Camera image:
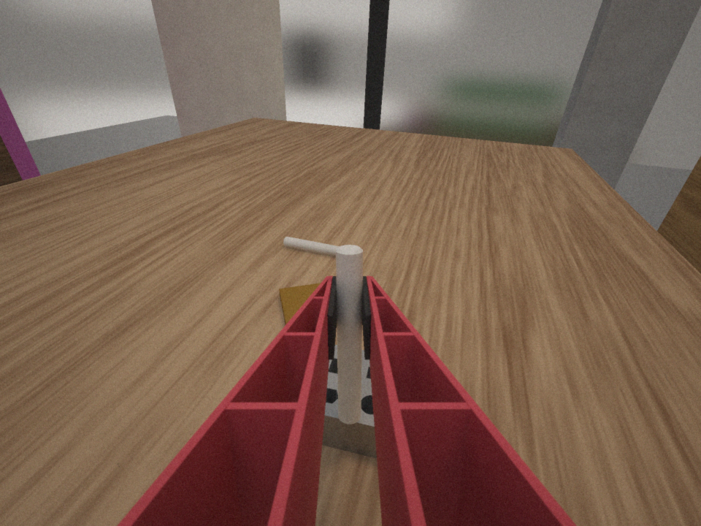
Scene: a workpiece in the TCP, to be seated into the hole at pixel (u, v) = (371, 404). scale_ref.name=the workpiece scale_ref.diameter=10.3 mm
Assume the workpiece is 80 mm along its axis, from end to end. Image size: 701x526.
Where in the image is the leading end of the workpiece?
[349, 417]

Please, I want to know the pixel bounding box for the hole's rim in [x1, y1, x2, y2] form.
[360, 395, 382, 414]

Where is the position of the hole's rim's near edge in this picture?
[370, 414]

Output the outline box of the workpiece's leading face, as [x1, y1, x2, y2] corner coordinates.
[340, 410, 358, 424]

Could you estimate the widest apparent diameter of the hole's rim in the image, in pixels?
22 px

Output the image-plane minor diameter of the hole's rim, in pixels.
19 px

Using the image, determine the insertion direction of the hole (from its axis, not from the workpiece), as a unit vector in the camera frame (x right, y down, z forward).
[-0.04, 0.85, 0.53]

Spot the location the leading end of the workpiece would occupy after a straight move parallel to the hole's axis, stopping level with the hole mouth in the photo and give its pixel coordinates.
[349, 423]

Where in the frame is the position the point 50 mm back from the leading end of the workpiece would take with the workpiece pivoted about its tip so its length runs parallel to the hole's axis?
[354, 336]

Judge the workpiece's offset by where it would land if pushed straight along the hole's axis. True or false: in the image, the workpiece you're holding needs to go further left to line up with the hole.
False

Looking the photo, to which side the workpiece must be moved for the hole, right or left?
Right

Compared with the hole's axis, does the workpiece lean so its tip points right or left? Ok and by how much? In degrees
Right, 3°

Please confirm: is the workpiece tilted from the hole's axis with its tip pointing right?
Yes

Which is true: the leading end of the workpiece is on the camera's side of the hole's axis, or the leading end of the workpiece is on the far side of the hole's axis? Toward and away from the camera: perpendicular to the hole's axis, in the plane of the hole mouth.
Camera's side

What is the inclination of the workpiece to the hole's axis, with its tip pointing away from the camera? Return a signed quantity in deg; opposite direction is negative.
-13

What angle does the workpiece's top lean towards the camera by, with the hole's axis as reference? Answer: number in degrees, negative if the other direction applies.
-13

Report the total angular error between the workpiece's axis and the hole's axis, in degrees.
14°
